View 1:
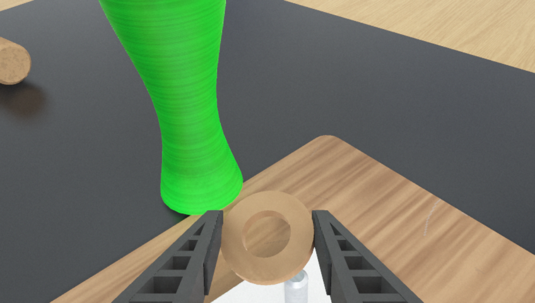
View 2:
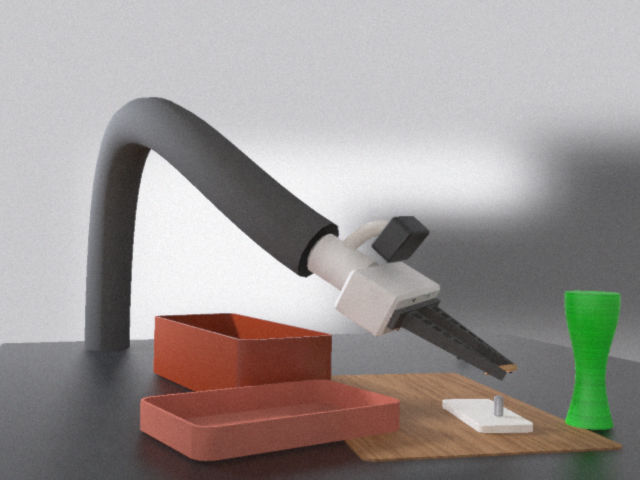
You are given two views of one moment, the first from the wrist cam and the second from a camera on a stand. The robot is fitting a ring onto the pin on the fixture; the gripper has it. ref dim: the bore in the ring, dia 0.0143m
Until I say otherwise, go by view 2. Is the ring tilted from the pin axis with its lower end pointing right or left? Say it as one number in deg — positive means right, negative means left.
12
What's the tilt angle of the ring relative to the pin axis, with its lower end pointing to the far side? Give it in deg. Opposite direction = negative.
-14
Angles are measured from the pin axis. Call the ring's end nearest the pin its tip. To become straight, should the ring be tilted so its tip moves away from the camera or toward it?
It should be tilted so its tip moves away from the camera.
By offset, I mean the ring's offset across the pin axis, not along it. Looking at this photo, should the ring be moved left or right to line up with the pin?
It should be moved left.
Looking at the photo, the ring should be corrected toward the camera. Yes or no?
Yes
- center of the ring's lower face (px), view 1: [269, 238]
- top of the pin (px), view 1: [296, 275]
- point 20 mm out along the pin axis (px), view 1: [295, 235]
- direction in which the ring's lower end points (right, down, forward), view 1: [0.22, 0.55, 0.81]
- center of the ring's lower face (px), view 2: [501, 372]
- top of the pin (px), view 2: [498, 396]
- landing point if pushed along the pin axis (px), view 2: [500, 394]
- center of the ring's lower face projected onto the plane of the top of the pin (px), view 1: [271, 276]
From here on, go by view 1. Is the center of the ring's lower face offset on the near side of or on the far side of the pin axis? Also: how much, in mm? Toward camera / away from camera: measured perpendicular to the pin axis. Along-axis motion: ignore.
0.3 mm to the near side
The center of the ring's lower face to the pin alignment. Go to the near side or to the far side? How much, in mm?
0.3 mm to the far side
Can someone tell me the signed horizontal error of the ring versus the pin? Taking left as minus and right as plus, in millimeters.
-7.8 mm
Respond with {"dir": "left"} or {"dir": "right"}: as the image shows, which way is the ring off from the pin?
{"dir": "left"}
